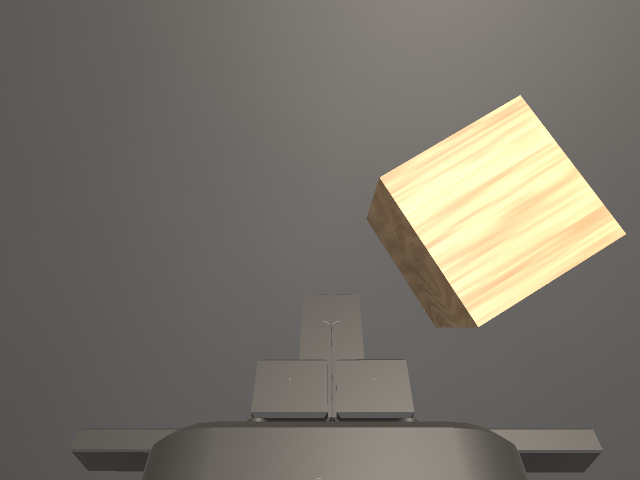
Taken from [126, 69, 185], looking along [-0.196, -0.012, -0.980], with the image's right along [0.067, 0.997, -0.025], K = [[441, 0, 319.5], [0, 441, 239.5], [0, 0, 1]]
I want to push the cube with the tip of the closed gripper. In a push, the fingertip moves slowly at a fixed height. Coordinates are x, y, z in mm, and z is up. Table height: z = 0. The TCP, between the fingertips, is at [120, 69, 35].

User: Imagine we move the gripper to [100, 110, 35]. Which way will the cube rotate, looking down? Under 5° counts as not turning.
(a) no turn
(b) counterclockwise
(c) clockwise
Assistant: a

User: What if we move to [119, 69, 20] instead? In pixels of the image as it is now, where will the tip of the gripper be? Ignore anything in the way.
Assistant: [331, 309]

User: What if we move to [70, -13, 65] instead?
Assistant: [40, 154]

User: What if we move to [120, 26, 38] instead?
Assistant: [202, 318]

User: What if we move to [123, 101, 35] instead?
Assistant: [428, 311]

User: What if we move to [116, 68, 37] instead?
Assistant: [327, 299]
